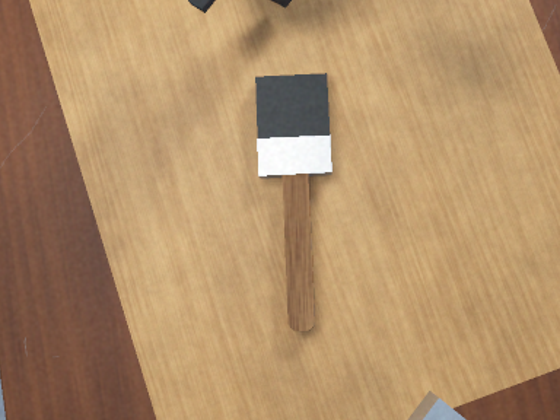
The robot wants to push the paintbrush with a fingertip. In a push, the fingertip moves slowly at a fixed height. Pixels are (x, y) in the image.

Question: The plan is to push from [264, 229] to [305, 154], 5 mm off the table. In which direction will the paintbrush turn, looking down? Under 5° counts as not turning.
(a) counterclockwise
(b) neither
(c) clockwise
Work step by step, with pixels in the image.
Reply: In the image, it goes mostly up.
The center of mass is at [295, 173].
The push's line passes through the center of mass.
Pushing up, through the center of mass, slides it with almost no turn.
Answer: b
